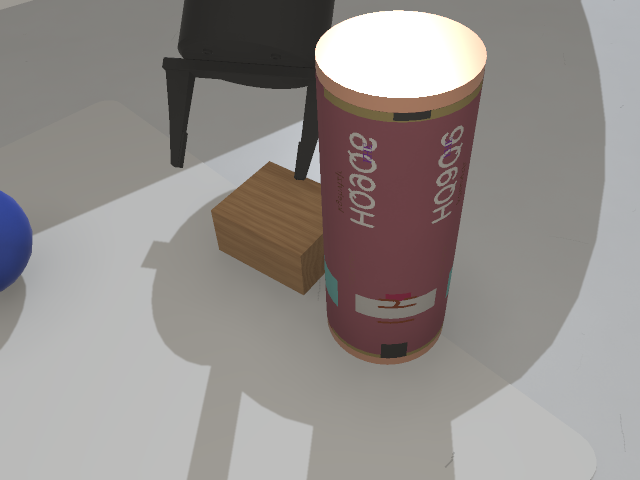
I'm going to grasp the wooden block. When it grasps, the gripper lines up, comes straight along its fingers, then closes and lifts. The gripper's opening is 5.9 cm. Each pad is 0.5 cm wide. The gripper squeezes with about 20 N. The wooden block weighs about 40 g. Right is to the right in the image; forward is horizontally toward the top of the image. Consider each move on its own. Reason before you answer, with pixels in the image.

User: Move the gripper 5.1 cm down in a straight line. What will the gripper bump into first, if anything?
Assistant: Path of the gripper's tip: [237, 173] to [249, 244]
Height above the table: 3.2 cm to -2.0 cm
After 0.3 cm, a finger hits the wooden block at [296, 183].
Answer: The wooden block

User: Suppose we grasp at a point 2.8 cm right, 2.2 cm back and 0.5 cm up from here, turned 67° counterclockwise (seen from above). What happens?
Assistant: Open fingertips: [253, 229] and [326, 158]
Their height above the table: 3.7 cm
Way in: clear.
Between the pads: nothing. They close 1.0 cm to the side of it.
Answer: The fingers miss it, and close on air.

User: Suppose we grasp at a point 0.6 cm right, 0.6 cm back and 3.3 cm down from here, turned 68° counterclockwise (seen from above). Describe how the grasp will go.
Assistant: Open fingertips: [219, 263] and [287, 196]
Their height above the table: -0.1 cm
Way in: a finger hits the table at [280, 191].
Answer: A finger hits the table on the way in.

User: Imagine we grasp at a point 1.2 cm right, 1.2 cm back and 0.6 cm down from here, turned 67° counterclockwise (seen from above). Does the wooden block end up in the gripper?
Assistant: Open fingertips: [222, 233] and [295, 165]
Their height above the table: 2.5 cm
Way in: clear.
The fingers overlap it by 0.6 cm from their tips.
Width at the pads: 4.4 cm
Once gripped, the pads press on it head-on.
Weight: about 40 g
Center of mass: [285, 225]
The pads can hold that.
Answer: Yes.

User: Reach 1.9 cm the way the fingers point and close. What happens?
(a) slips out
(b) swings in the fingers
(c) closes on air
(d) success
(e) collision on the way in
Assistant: Open fingertips: [176, 204] and [289, 217]
Their height above the table: 1.9 cm
Way in: a finger hits the wooden block at [295, 187].
Answer: e

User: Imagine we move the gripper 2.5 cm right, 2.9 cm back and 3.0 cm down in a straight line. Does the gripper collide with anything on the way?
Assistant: Path of the gripper's tip: [237, 173] to [290, 255]
Height above the table: 3.2 cm to 0.2 cm
After 0.4 cm, a finger hits the wooden block at [301, 187].
Answer: Yes.

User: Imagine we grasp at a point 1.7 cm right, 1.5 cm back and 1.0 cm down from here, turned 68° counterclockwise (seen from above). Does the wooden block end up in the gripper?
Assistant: Open fingertips: [233, 244] and [304, 174]
Their height above the table: 2.1 cm
Way in: clear.
The fingers overlap it by 1.3 cm from their tips.
Width at the pads: 4.5 cm
Once gripped, the pads press on it head-on.
Weight: about 40 g
Center of mass: [285, 225]
The pads can hold that.
Answer: Yes

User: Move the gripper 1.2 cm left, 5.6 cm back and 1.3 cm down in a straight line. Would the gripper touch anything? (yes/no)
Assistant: Path of the gripper's tip: [237, 173] to [202, 275]
Height above the table: 3.2 cm to 1.8 cm
After 1.2 cm, a finger hits the wooden block at [290, 198].
Answer: yes
